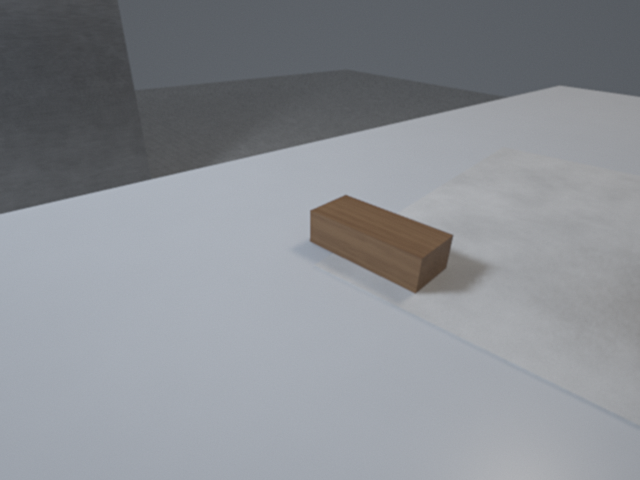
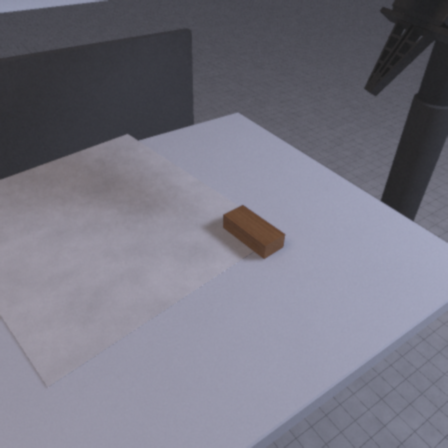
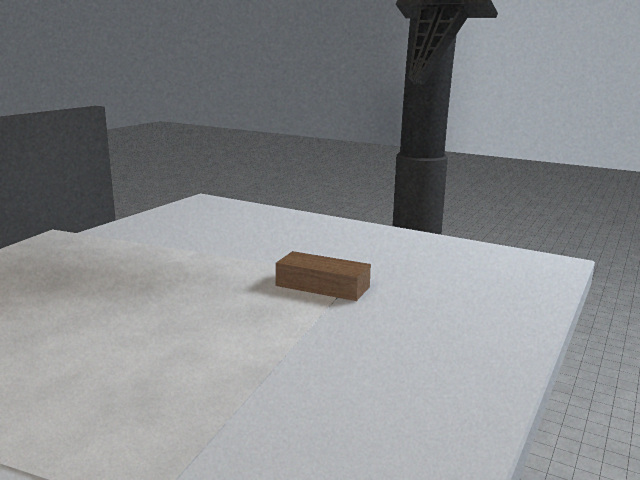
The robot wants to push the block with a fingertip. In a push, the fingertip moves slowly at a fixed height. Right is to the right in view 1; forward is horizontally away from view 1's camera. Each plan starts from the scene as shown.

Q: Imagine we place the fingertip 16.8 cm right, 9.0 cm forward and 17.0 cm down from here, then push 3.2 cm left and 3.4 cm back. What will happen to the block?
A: It slides, and turns clockwise by about 45° (seen from above).

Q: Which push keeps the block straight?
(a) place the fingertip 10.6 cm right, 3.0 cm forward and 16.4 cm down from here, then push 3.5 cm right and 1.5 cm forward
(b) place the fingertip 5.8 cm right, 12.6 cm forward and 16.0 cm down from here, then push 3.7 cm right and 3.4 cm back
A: (b)

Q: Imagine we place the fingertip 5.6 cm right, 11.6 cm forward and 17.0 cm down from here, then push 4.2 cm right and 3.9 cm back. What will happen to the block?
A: It slides, and turns counterclockwise by about 10° (seen from above).

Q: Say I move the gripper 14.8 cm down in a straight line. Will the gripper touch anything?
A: No.

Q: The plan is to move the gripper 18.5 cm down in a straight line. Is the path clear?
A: No

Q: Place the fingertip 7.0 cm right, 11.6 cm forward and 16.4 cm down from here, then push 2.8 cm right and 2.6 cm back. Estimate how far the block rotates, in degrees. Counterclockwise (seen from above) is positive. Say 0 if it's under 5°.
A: 0

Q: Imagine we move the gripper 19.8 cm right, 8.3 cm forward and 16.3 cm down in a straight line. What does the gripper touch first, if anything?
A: Nothing

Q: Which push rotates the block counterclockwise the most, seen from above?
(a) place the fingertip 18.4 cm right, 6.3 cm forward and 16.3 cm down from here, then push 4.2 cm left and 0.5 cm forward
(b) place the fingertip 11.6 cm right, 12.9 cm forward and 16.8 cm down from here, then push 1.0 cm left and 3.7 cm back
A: (b)
